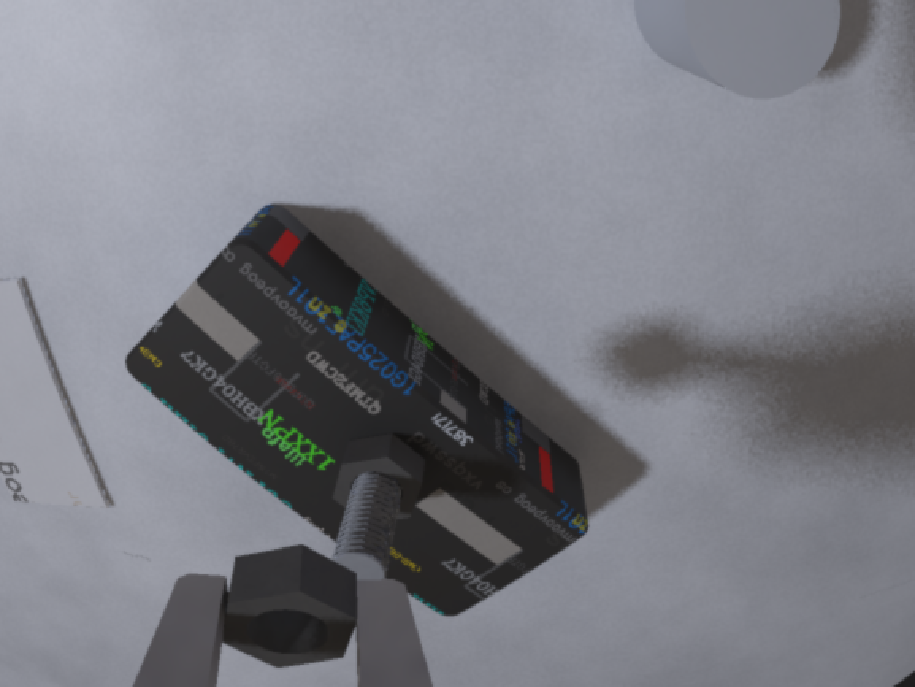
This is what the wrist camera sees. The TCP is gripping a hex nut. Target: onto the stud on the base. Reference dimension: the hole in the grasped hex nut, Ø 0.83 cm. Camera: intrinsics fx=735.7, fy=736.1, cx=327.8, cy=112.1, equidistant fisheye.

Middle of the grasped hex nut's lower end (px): (290, 584)
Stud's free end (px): (357, 572)
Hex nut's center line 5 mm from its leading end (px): (288, 619)
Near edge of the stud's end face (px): (363, 554)
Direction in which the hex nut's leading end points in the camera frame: [0.01, -0.24, 0.97]
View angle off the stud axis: 47°
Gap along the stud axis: 18 mm
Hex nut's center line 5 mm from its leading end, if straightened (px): (279, 616)
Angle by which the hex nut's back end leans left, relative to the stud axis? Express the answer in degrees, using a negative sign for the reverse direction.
-11
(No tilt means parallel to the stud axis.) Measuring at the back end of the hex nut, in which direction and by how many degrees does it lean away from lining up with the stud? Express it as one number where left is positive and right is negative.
-11°
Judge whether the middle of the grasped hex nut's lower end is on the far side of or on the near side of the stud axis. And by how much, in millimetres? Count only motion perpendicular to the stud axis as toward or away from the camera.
Near side, 14 mm
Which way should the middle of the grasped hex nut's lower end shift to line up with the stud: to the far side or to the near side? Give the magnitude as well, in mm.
Far side, 14 mm
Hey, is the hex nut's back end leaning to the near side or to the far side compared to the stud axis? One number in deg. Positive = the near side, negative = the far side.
-2
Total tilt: 11°
